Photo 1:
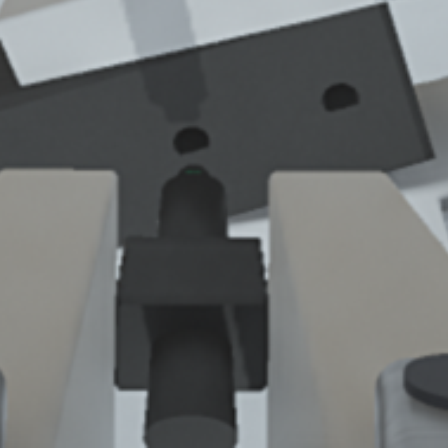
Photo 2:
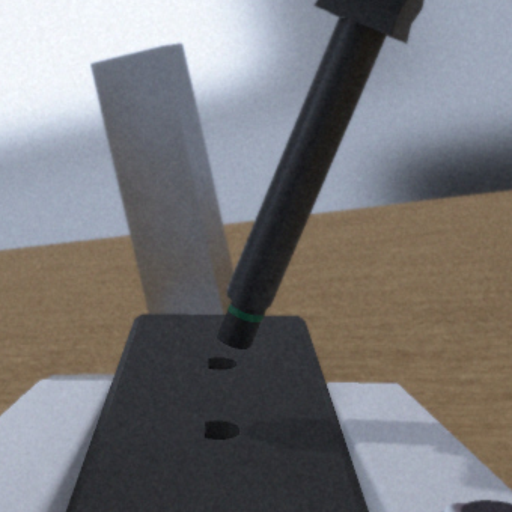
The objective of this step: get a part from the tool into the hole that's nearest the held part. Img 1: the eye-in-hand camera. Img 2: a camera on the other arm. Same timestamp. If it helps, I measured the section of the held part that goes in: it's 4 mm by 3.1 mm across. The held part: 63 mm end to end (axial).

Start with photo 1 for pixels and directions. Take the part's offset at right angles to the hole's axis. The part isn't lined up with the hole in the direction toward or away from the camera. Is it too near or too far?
Too near
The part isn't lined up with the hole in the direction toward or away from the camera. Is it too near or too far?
Too near
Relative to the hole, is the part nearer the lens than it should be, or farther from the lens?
Nearer
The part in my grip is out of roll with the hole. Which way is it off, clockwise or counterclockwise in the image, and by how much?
Clockwise, by 19°.
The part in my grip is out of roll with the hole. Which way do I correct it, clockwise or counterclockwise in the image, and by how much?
Counterclockwise, by 19°.
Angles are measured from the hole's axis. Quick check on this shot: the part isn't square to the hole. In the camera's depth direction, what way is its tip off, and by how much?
Away from the camera, 21°
